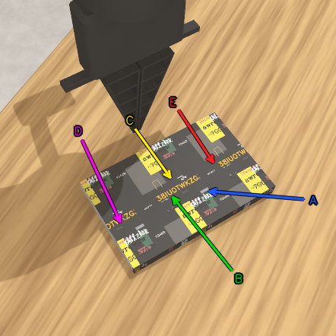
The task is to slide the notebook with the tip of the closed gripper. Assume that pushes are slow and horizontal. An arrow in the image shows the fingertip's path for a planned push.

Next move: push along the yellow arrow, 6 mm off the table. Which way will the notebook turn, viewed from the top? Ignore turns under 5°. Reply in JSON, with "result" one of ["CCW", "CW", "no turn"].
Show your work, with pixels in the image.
The push goes from (135, 129) to (170, 177).
In the image, it goes mostly down.
The center of mass is at (177, 187).
The push's line passes through the center of mass.
Pushing down, through the center of mass, slides it with almost no turn.
Answer: {"result": "no turn"}
